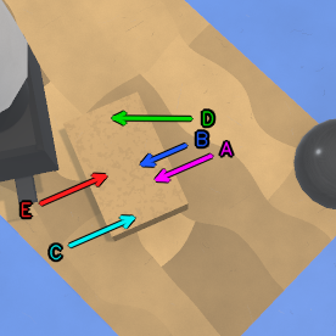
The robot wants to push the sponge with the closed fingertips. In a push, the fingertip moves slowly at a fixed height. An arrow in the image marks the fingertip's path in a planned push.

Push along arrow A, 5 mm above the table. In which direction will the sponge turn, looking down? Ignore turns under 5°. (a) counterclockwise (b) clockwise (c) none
b
